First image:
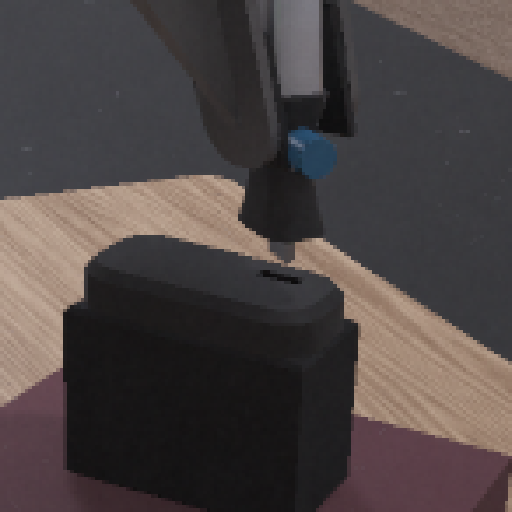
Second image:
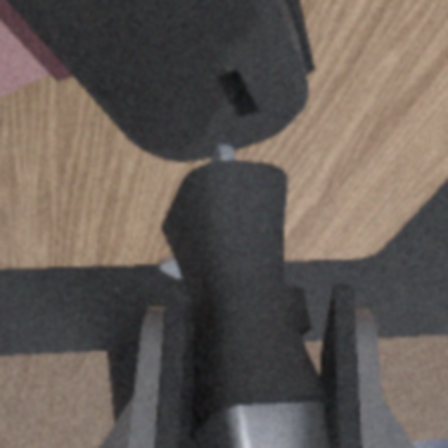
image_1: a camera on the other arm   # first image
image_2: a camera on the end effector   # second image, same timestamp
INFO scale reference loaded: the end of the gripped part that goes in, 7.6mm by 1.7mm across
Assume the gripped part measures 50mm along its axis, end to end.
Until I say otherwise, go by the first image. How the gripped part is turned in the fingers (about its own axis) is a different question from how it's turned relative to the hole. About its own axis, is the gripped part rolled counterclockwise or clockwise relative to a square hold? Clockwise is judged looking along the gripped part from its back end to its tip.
clockwise
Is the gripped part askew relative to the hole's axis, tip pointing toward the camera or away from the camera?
toward
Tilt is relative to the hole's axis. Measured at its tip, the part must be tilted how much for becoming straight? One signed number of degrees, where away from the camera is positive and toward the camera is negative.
+2°
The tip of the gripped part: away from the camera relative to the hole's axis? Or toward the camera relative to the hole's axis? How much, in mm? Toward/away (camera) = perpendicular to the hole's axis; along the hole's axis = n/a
toward, 5.0 mm
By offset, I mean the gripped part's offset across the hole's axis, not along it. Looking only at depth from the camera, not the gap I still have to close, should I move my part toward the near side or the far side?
Toward the far side.
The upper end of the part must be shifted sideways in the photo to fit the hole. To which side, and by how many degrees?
Right, 2°
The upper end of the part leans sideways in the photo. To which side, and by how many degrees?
Left, 2°
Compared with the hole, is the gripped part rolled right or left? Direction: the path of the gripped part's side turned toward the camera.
left
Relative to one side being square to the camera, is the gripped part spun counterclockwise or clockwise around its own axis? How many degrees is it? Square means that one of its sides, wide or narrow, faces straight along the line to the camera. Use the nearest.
Unclear from this view: somewhere between 8° counterclockwise and 46° counterclockwise. I'd look again from closer, or from another side.
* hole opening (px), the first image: [279, 276]
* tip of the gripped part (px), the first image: [280, 256]
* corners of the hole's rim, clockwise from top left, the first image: [255, 274], [262, 269], [303, 279], [297, 284]
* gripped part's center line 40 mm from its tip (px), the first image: [282, 38]
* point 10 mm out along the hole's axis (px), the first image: [282, 226]
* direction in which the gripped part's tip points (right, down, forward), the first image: [-0.09, 0.91, 0.40]
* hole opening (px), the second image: [238, 95]
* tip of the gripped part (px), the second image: [215, 162]
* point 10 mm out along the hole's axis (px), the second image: [251, 171]
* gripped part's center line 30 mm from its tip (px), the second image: [255, 407]
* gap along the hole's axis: 6.2 mm
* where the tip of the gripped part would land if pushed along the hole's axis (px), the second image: [208, 117]
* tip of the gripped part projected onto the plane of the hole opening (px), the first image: [279, 287]
